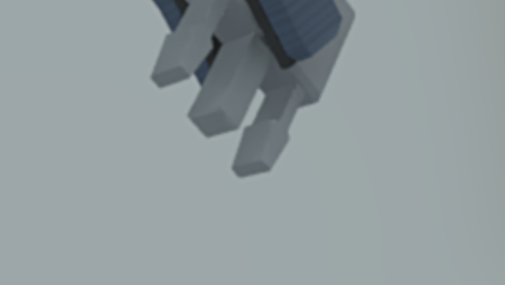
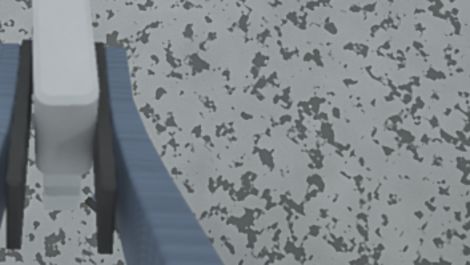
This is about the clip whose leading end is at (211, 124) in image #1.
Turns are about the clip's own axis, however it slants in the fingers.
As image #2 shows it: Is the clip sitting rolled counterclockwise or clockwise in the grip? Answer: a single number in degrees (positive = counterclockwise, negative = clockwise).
+4
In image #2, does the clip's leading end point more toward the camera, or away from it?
away
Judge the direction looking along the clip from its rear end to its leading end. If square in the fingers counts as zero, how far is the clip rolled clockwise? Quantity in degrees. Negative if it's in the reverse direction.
-4
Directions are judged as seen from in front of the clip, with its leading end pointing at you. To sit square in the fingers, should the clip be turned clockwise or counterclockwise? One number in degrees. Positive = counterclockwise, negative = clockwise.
+4
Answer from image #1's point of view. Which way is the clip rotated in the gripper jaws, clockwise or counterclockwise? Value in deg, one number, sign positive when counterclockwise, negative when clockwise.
-4
